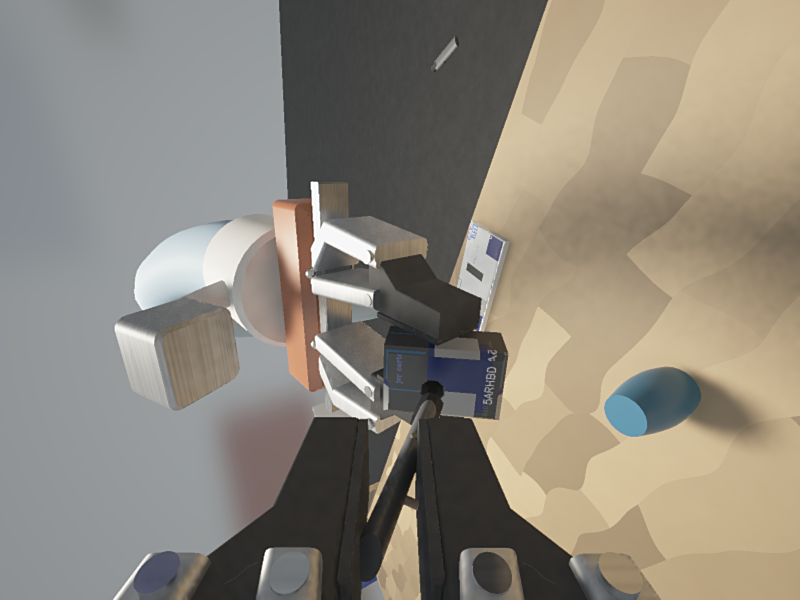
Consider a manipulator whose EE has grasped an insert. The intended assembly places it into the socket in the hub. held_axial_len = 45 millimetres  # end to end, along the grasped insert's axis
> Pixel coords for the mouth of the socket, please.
(432, 390)

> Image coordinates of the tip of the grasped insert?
(431, 402)

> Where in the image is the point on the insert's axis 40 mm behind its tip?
(379, 528)

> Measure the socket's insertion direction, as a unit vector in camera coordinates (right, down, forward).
[0.11, -0.34, 0.93]

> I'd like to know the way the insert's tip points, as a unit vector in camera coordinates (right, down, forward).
[0.30, -0.27, 0.91]

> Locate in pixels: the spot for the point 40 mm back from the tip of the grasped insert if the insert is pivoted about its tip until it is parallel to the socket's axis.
(424, 549)

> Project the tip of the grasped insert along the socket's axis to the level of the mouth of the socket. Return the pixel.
(432, 383)

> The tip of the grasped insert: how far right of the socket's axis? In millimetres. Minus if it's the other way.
0.0

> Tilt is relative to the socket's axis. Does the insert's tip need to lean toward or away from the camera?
It needs to lean toward the camera.

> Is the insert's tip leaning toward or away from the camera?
It's leaning away from the camera.

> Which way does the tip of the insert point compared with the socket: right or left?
Right

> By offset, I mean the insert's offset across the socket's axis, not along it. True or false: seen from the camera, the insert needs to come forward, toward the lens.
False

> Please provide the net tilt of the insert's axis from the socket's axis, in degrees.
11.7°
